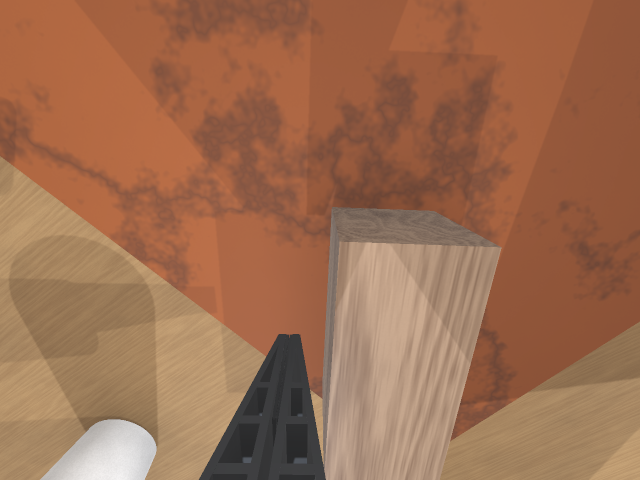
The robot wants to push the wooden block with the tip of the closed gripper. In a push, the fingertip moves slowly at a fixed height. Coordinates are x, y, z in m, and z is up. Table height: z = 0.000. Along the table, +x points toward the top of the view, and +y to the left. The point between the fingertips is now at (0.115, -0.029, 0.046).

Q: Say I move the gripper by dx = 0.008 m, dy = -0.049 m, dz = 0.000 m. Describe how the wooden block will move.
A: It slides, and turns clockwise by about 25° (seen from above).

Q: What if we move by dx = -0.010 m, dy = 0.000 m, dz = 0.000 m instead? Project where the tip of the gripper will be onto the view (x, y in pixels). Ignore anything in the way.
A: (290, 371)

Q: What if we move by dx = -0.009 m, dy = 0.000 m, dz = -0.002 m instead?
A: (290, 366)
